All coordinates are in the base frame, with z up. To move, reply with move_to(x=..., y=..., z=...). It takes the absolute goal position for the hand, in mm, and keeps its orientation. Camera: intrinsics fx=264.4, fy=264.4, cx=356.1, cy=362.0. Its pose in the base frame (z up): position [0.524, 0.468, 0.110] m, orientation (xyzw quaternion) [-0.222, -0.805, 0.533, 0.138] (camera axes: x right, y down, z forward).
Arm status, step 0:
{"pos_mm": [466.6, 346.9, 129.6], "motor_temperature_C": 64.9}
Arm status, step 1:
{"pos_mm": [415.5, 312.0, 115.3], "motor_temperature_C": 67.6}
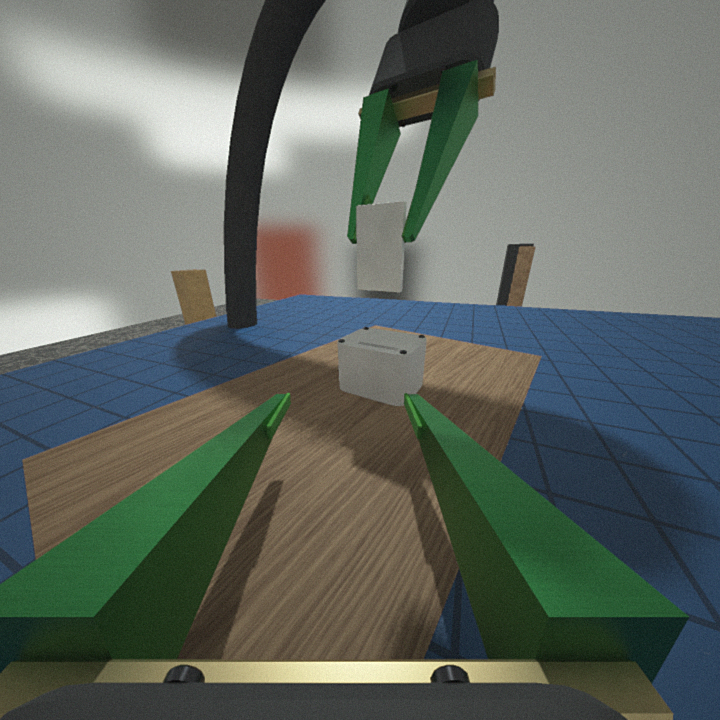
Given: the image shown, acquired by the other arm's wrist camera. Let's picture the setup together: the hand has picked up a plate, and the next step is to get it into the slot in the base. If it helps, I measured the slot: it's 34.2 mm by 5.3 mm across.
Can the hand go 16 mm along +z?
move_to(x=415.5, y=312.0, z=131.3)
